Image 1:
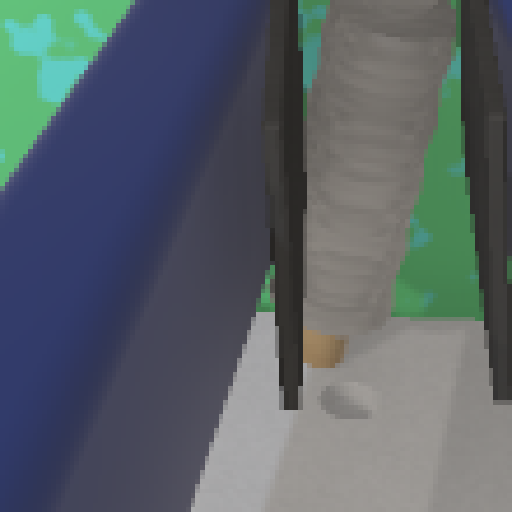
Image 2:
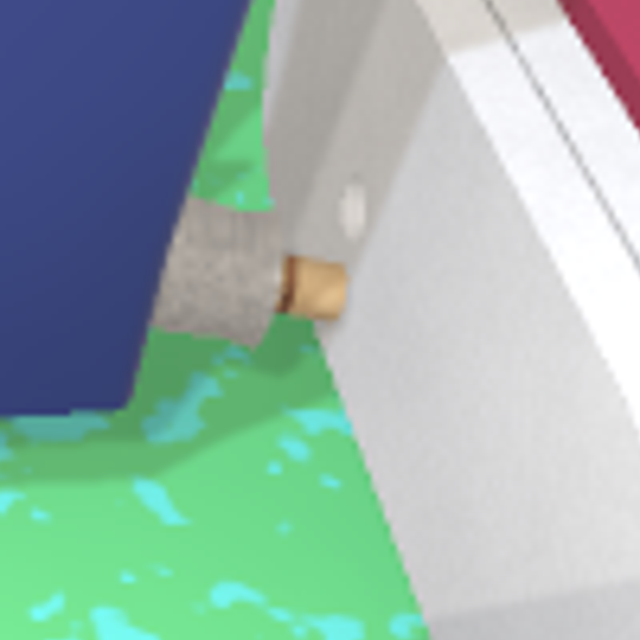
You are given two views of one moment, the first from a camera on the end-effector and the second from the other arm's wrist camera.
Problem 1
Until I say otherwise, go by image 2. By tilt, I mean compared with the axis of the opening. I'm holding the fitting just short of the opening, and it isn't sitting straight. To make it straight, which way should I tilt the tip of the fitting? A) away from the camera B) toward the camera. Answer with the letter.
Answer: A
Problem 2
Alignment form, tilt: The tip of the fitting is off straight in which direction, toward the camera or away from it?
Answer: The tip is off straight by 4° toward the camera.
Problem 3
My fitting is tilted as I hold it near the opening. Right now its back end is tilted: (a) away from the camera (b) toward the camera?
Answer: a
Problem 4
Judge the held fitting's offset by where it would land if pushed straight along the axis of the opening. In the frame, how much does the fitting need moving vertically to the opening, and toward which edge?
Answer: 6.6 mm, toward the top edge
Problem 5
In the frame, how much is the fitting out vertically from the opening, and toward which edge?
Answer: 6.6 mm, toward the bottom edge
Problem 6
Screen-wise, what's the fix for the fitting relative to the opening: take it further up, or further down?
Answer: Take it further up on the screen.
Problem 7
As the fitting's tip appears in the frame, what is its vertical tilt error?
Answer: Tip tilted down
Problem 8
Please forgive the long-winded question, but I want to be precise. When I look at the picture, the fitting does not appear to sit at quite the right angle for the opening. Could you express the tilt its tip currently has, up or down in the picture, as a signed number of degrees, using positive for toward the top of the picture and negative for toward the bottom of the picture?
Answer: -7°
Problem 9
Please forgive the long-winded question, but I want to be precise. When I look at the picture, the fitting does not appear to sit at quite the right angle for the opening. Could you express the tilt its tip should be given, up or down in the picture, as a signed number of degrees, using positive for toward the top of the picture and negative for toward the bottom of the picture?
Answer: +7°
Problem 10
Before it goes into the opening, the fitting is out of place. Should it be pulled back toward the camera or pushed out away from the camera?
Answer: Pulled back
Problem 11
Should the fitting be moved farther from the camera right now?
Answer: No
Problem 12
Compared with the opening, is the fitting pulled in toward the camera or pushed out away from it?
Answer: Pushed out
